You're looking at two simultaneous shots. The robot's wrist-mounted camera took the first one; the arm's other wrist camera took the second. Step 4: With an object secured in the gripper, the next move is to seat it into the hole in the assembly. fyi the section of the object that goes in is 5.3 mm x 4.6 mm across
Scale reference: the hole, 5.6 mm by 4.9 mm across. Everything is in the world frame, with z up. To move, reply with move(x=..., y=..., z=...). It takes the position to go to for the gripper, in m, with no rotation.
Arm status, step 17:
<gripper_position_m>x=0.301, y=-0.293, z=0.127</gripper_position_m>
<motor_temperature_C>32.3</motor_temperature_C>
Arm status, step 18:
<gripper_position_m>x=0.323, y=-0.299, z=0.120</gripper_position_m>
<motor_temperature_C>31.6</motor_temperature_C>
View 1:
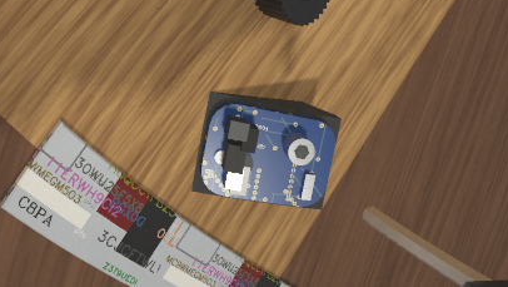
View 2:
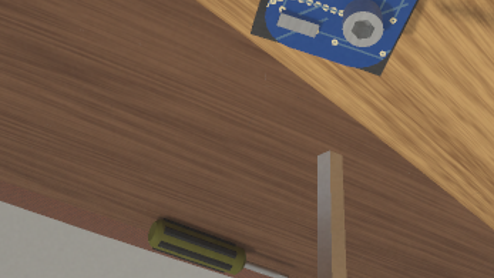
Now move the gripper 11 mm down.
move(x=0.323, y=-0.299, z=0.109)
